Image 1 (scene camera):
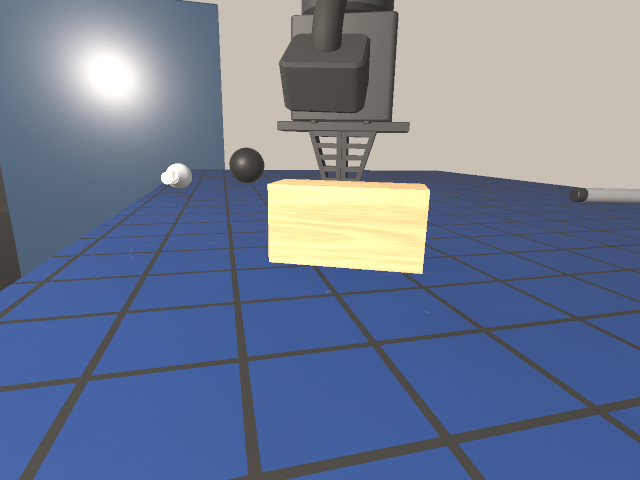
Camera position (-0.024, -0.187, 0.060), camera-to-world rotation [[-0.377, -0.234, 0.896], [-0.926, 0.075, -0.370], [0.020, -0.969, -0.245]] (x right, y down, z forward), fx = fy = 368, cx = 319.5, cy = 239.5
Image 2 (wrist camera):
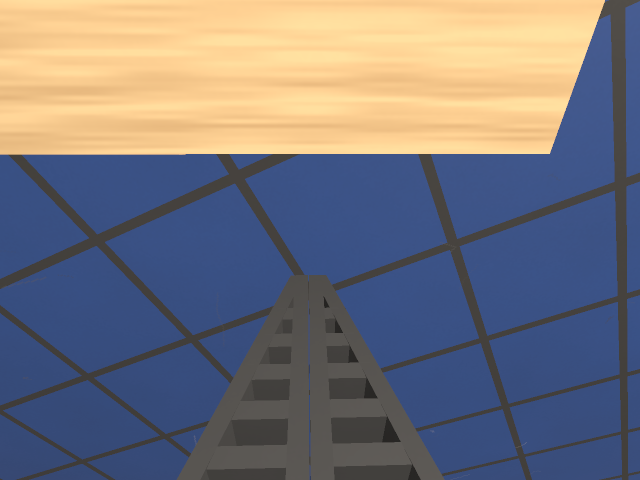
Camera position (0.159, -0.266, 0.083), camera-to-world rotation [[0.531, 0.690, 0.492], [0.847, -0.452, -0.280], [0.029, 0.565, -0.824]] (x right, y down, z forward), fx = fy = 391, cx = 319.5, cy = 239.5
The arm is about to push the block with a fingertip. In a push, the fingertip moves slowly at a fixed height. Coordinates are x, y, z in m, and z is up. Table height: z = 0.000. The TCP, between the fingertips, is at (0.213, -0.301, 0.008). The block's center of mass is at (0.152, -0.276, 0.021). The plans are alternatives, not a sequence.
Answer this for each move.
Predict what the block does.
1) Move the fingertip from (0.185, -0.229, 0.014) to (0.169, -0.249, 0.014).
It slides along with almost no turn.
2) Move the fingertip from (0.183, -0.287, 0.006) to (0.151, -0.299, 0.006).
It slides, and turns clockwise by about 10° (seen from above).
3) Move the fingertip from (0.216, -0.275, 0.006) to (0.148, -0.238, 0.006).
It slides, and turns counterclockwise by about 50° (seen from above).
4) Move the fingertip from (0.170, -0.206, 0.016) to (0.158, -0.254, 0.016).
It slides along with almost no turn.
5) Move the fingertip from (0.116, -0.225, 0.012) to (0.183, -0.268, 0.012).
It slides, and turns clockwise by about 50° (seen from above).
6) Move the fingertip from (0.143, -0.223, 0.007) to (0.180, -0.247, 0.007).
It slides, and turns clockwise by about 30° (seen from above).
